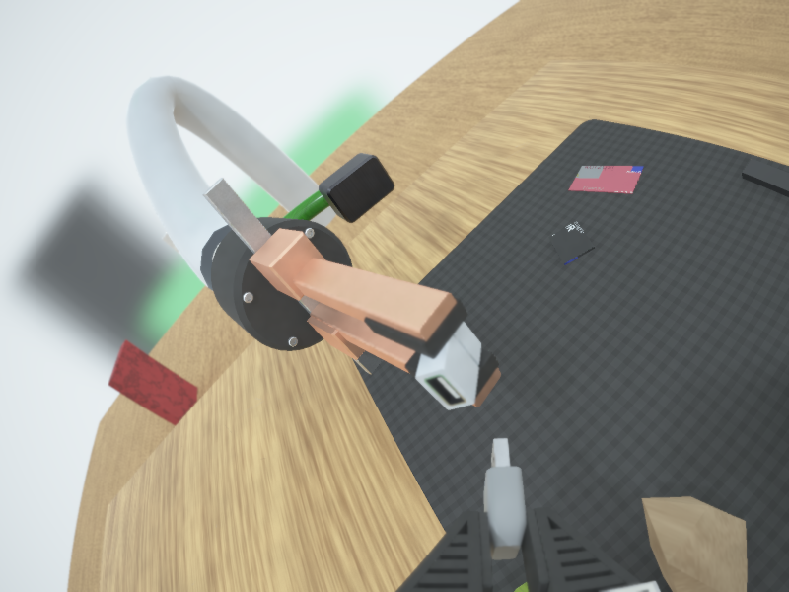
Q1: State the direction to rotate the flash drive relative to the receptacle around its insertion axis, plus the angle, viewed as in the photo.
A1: counterclockwise, 30.7°
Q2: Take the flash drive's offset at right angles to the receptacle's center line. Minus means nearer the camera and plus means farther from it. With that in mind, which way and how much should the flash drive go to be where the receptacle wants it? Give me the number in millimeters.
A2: -26.1 mm
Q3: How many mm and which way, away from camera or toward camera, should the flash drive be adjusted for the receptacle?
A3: 26.1 mm toward the camera.
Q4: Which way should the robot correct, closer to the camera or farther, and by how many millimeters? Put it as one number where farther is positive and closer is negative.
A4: -26.1 mm
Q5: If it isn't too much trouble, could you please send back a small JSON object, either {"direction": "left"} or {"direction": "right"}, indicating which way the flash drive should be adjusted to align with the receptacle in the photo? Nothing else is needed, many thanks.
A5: {"direction": "left"}
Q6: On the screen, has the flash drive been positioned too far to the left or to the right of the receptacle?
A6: It has been positioned too far to the right.
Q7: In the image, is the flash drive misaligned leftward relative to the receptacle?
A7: No
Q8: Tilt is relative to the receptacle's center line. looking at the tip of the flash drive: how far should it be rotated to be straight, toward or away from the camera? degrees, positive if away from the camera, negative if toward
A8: -5.2°
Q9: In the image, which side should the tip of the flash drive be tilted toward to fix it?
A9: Right
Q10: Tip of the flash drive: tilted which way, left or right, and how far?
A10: 7.8° to the left
